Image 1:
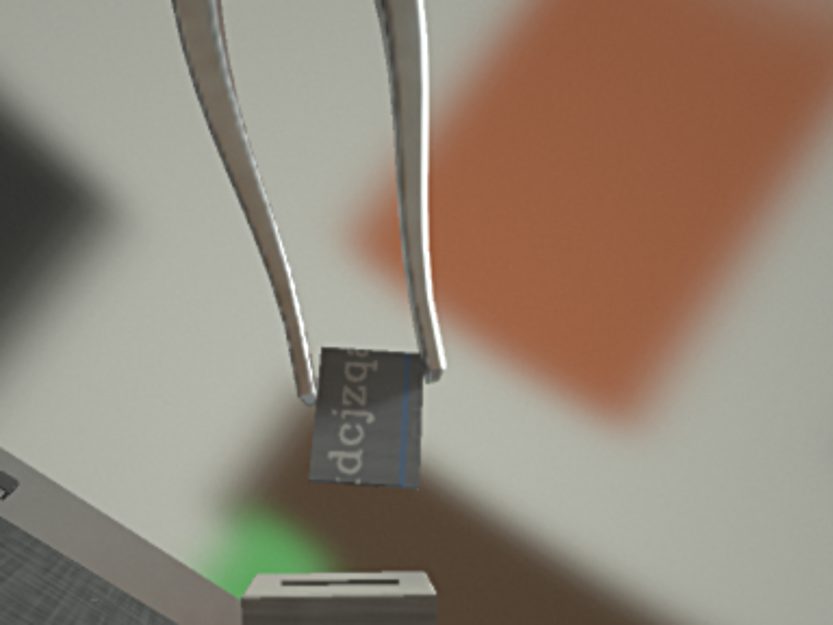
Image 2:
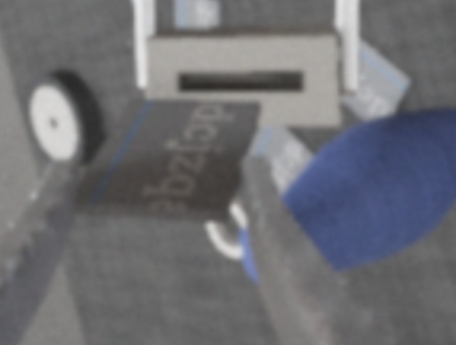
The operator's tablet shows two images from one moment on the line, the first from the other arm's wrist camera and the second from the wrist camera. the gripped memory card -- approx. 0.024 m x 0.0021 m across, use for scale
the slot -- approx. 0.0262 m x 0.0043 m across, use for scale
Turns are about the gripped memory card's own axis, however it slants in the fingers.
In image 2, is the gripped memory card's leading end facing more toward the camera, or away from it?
away

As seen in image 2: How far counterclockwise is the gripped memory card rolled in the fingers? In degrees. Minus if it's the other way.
5
